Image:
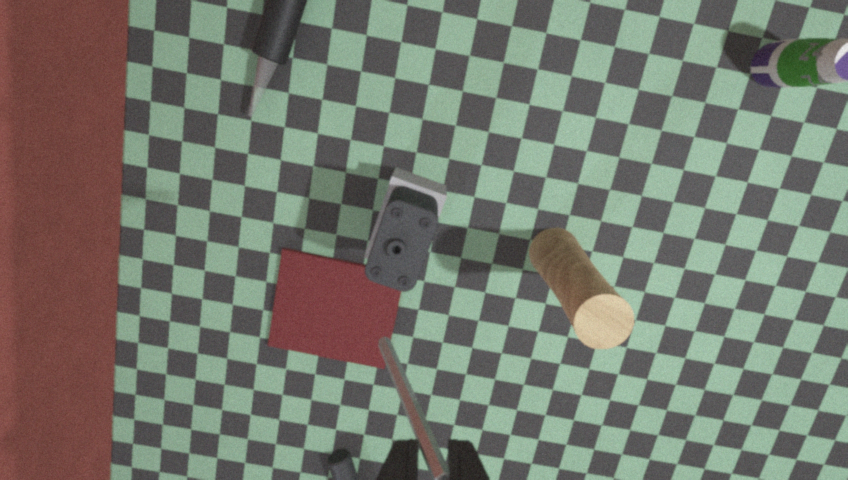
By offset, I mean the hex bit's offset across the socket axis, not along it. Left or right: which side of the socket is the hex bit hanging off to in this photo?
right
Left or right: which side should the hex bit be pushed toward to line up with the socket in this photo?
left
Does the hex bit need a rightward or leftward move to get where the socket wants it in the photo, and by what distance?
Leftward, 2.2 mm
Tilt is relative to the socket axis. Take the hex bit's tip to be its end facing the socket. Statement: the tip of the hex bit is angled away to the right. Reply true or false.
false
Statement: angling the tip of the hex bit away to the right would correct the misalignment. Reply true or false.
true
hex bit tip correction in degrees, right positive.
16.4
